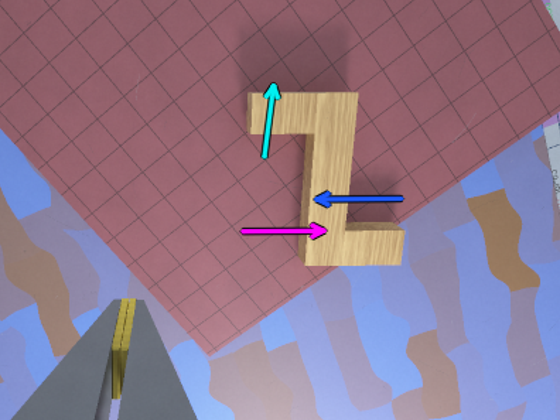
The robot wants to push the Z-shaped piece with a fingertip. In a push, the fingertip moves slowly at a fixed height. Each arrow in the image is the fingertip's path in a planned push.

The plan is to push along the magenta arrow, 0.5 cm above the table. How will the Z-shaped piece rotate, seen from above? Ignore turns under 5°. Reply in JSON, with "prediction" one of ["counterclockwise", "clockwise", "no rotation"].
{"prediction": "counterclockwise"}
